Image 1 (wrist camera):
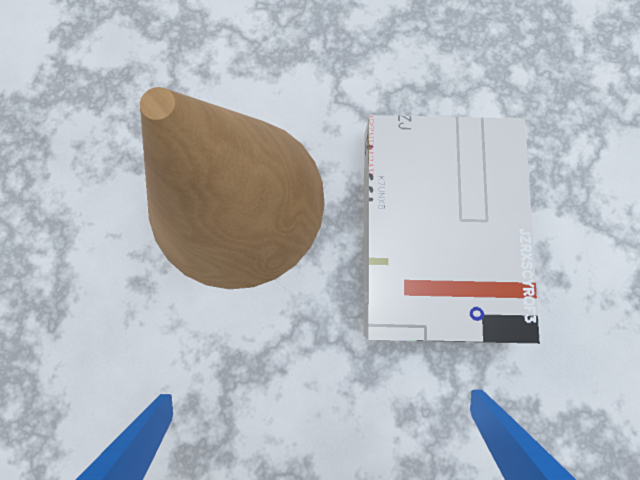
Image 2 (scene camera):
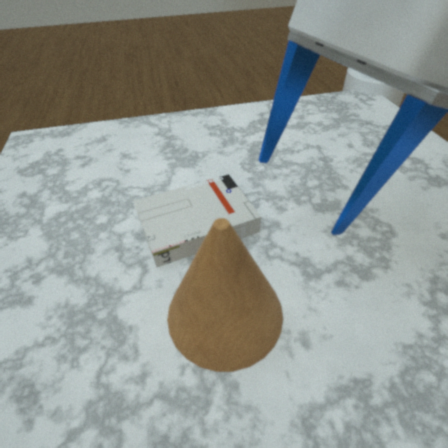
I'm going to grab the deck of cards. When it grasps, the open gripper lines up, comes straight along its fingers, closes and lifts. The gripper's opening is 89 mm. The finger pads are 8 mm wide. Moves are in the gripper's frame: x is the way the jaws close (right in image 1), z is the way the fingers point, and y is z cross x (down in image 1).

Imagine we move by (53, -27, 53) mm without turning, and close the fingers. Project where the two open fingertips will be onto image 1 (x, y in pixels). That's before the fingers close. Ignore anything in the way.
(340, 268) and (552, 265)

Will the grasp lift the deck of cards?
Yes

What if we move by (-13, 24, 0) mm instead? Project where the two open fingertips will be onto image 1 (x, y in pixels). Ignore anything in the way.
(137, 475) and (424, 471)

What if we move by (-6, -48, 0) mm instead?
(137, 249) and (459, 244)

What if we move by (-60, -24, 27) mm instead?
(25, 301) and (275, 297)

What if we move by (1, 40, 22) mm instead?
(207, 466) and (445, 463)

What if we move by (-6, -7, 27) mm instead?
(180, 342) and (426, 338)
